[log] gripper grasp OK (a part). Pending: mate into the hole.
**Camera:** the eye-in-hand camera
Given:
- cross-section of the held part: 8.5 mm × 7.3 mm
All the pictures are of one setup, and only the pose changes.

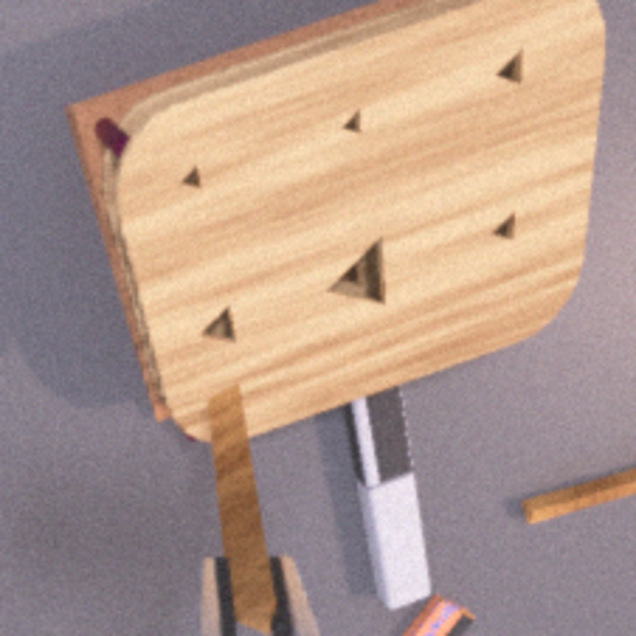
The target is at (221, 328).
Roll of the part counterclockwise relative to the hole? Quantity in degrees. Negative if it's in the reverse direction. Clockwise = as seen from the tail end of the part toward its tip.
-13

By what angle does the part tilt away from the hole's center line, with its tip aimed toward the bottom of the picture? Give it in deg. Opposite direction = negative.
-4

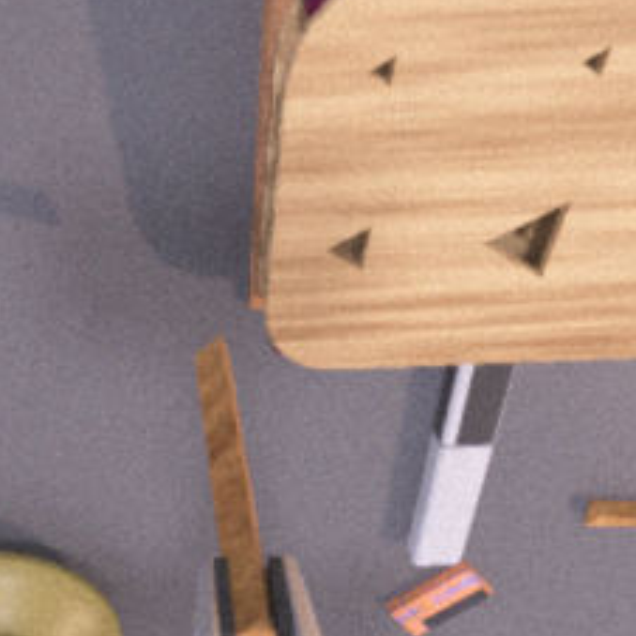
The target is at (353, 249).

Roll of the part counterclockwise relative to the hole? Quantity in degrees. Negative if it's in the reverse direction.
16

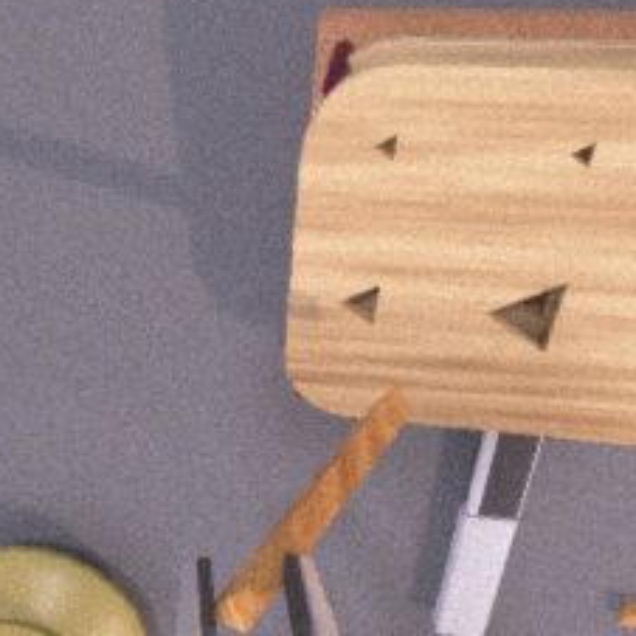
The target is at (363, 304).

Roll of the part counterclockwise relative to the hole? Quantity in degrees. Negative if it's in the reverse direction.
27

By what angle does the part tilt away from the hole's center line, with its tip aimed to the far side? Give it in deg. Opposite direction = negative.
3

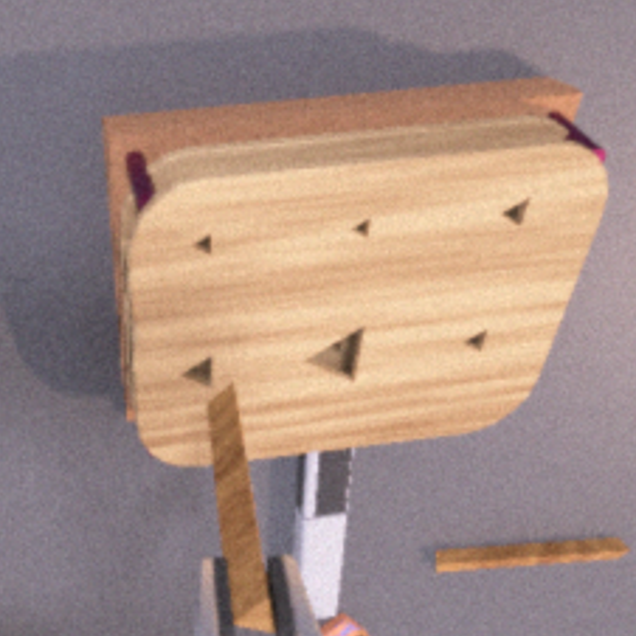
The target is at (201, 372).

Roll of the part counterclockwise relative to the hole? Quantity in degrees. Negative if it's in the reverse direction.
11

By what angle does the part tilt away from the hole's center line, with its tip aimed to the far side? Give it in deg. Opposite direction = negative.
10

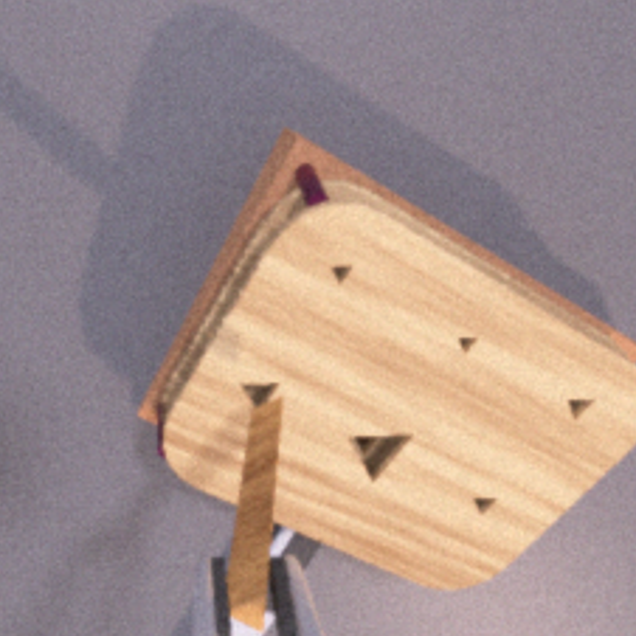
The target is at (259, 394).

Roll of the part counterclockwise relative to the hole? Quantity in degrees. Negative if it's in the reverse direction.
30

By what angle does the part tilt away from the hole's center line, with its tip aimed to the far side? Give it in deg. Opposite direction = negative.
5

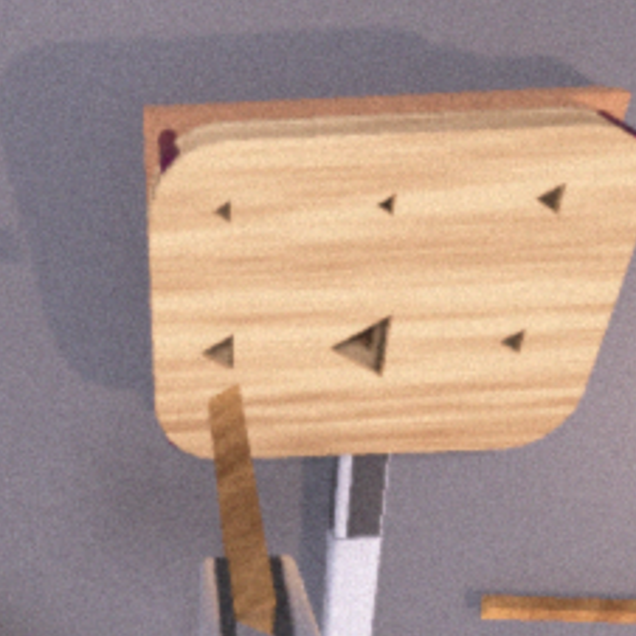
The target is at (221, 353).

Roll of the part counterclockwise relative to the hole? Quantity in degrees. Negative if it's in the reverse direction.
0

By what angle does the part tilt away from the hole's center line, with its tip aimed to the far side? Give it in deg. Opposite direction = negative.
0

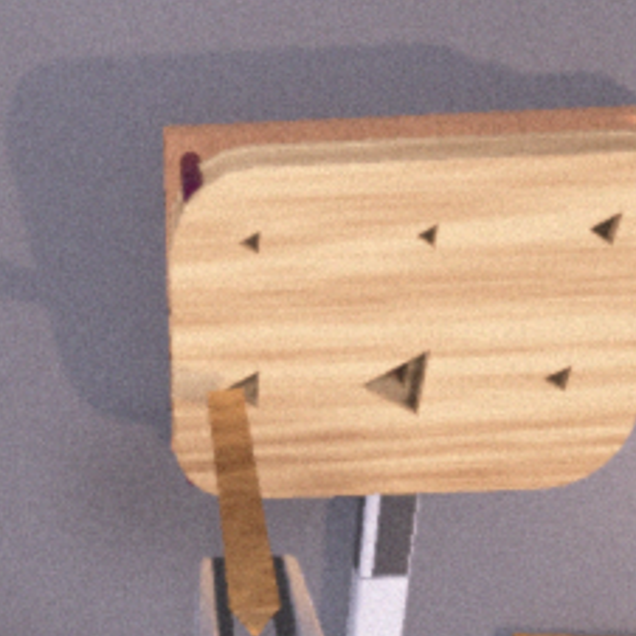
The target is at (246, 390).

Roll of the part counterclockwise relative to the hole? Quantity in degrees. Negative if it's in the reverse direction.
-27

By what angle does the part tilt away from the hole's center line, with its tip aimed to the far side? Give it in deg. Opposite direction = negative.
0

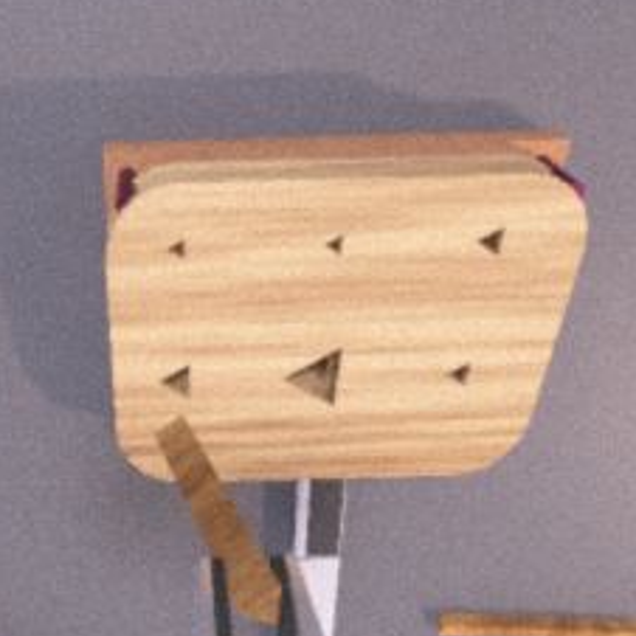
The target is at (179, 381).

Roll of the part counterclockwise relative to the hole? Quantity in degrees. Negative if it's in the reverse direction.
1

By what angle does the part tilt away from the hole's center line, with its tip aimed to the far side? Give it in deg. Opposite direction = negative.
7
